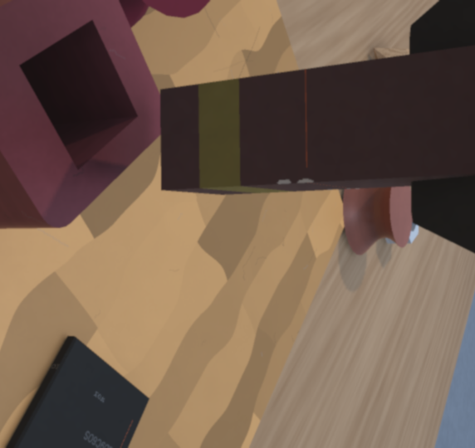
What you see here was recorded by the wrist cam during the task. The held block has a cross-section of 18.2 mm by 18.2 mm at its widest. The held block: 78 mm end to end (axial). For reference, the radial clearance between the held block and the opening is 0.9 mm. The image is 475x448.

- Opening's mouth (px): (85,93)
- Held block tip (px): (192,145)
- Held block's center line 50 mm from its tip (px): (445,123)
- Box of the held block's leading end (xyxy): [159, 89, 221, 194]
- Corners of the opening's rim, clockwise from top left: (19,65), (92,19), (138,116), (77,170)
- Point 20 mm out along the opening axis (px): (176,82)
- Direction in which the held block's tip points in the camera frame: [-0.90, 0.02, 0.43]
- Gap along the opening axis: 13.4 mm
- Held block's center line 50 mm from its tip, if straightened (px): (449,127)
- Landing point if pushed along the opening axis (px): (137,149)

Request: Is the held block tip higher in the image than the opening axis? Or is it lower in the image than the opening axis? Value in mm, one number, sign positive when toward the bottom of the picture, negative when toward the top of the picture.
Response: 11.3

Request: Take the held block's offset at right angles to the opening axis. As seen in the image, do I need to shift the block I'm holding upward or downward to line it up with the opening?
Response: upward

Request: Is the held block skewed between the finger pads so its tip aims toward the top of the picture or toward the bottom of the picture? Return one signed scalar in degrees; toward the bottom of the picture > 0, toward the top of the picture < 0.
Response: 0.4

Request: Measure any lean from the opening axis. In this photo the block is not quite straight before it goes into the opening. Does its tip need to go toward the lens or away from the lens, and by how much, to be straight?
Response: Toward the lens, 2.8°

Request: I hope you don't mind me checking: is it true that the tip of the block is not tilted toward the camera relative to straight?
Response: Yes

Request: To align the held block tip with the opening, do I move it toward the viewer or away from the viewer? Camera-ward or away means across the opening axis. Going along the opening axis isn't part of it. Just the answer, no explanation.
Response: Toward

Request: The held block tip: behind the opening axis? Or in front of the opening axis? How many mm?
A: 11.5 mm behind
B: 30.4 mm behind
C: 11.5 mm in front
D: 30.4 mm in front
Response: A

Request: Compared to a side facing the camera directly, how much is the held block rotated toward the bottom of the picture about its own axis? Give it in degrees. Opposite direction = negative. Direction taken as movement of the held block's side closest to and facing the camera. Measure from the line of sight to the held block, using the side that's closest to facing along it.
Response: -9.8

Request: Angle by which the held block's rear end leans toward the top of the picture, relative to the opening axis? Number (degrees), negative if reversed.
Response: 0.9
